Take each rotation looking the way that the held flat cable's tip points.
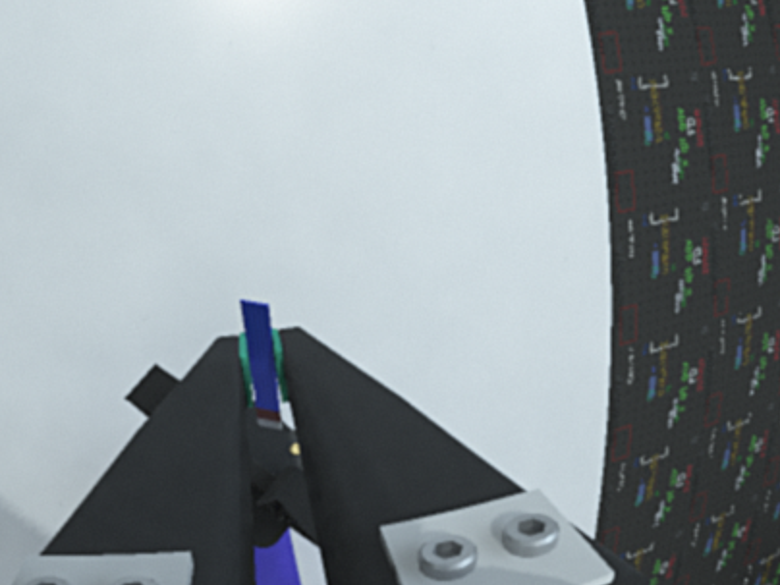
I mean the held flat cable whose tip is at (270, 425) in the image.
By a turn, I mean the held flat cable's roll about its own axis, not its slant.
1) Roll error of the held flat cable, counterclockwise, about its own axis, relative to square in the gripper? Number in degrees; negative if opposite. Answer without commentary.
-23
